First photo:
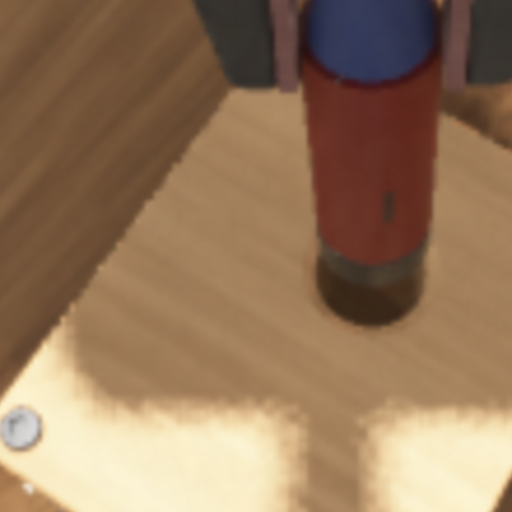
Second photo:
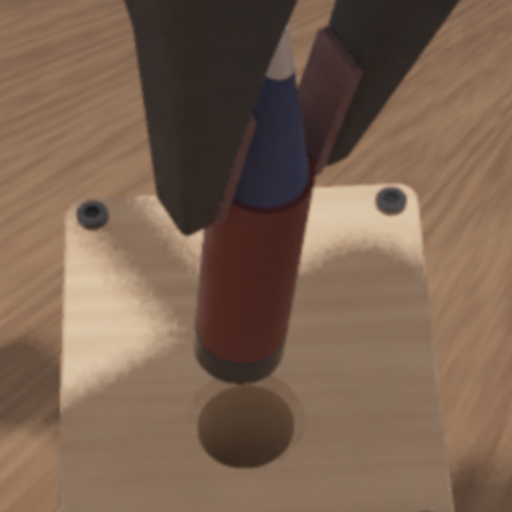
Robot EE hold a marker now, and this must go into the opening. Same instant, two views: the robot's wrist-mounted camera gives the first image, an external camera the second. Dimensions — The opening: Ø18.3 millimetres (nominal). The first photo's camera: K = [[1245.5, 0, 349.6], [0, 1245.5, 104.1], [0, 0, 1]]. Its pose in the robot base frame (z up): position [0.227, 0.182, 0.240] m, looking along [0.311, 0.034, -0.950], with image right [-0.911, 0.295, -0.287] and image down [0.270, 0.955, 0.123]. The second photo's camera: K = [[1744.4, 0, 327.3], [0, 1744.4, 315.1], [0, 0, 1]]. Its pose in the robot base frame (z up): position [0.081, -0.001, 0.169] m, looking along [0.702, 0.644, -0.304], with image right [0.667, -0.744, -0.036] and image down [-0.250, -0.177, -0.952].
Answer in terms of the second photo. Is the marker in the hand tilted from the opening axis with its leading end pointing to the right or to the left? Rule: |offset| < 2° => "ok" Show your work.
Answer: Leading end at [238, 347]
50 mm back along its center line: [261, 180]
If it were straight, that would be at [225, 166]
The difference has a component of 35.1 px to the right
At about 6.56 px/mm, that's 35.1 / 6.56 = 5.4 mm
Its rear end leans asin(5.4 / 50) = 6° that way, so its leading end points to the left
So: left
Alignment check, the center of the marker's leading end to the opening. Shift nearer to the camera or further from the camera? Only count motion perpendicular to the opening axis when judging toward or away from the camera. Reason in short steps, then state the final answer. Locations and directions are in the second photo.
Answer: The second photo: leading end at [238, 347], opening at [245, 421]
The first photo: leading end at [374, 237], opening at [371, 268]
Let g be the gap along the axis, d the offset away from the second photo's camera, and s the offset to the right in the second photo
s ≈ -0.4 mm
In the second photo it looks 13.0 mm out along the axis: 0.52 g + 0.85 d = 13.0
In the first photo it looks 4.5 mm out along the axis: 0.31 g - 0.89 d + 0.32 s = 4.5
Solving: g = 21.3 mm, d = 2.2 mm
So: nearer
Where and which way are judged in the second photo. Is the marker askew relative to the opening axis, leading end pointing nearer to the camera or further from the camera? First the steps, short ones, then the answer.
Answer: If it were straight, the marker would be seen about 34° from end-on
It's seen about 31° from end-on
Its rear end leans 34 - 31 = 3° nearer to the camera, so its leading end points further from the camera
So: further
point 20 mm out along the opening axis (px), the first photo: [379, 225]
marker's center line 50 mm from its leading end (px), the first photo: [371, 41]
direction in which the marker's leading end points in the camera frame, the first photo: [0.02, 0.52, 0.85]
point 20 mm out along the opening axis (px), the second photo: [241, 361]
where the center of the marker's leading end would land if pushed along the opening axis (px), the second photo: [242, 410]
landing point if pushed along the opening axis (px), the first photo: [366, 281]
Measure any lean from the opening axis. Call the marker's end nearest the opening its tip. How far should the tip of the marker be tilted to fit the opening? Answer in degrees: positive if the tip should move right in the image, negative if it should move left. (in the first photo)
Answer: -5°
